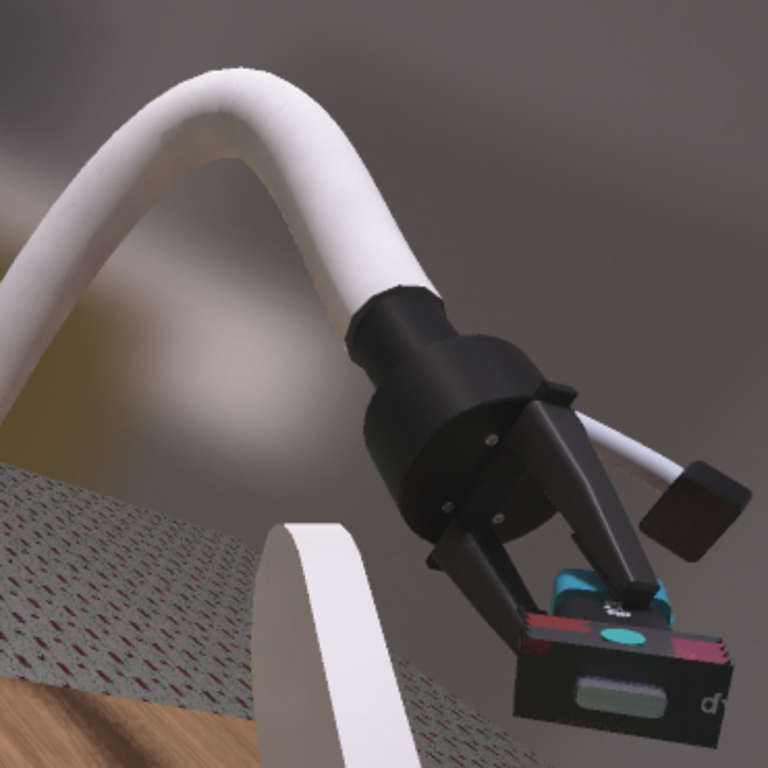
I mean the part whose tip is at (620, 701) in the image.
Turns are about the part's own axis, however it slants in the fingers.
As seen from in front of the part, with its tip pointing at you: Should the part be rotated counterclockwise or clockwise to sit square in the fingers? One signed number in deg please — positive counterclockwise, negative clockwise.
-23
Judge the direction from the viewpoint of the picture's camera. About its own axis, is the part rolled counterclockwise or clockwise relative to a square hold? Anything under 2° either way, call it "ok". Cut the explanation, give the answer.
counterclockwise
